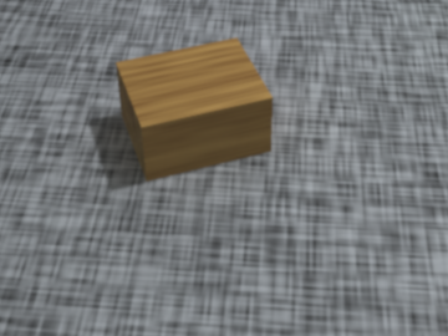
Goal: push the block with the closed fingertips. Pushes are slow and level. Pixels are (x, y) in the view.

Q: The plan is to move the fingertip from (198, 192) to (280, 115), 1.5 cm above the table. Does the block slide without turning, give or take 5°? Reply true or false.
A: false
